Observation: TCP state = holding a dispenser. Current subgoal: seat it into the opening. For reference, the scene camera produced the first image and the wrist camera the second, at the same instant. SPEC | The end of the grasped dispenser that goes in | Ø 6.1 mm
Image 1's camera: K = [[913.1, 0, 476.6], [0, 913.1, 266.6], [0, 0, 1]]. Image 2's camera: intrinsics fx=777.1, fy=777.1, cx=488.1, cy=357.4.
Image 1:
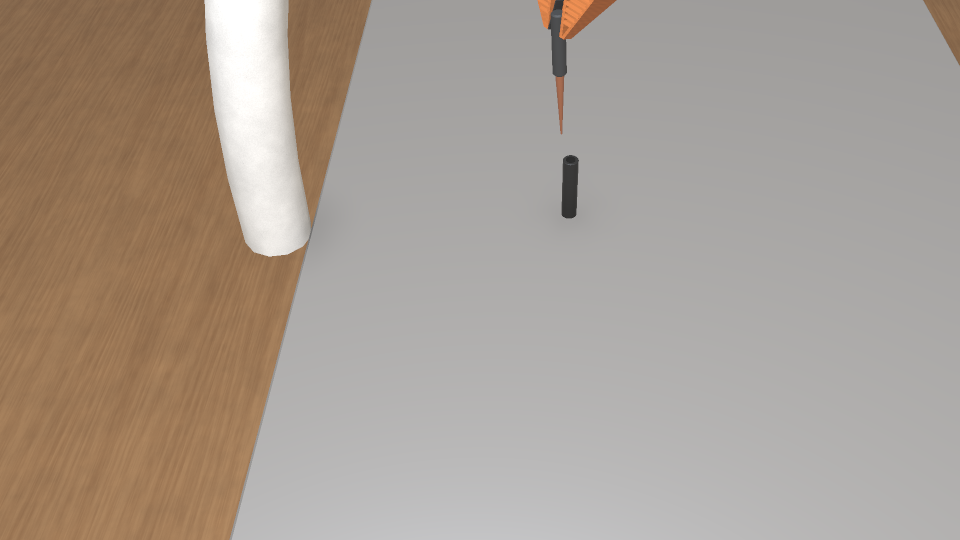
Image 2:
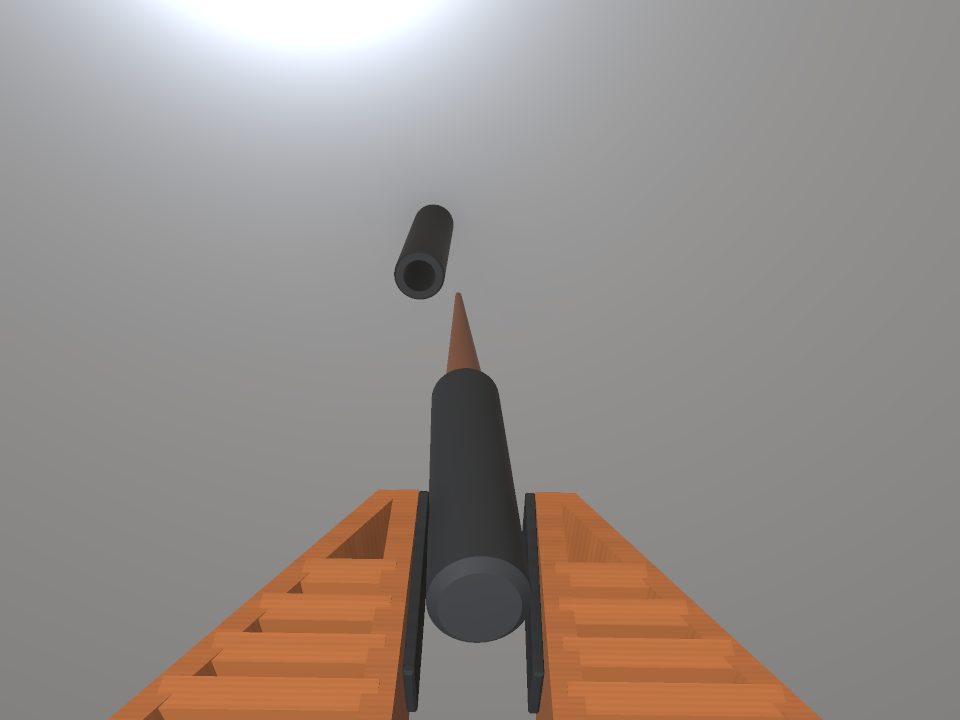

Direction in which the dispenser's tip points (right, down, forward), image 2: [-0.06, -0.37, 0.93]
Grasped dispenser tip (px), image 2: (458, 295)
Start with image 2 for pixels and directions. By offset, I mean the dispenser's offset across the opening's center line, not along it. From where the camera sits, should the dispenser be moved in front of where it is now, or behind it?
behind
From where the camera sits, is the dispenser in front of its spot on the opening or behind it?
in front
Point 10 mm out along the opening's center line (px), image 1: (571, 148)
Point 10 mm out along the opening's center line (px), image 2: (415, 289)
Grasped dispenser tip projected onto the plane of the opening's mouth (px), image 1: (560, 154)
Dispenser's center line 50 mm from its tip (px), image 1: (559, 71)
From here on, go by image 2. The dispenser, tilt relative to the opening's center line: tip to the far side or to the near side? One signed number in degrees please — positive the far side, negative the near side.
1
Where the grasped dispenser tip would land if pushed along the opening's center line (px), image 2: (461, 270)
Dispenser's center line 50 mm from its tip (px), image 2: (465, 402)
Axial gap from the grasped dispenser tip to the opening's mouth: 18 mm
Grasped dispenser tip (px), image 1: (561, 133)
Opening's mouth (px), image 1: (570, 159)
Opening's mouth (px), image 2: (419, 275)
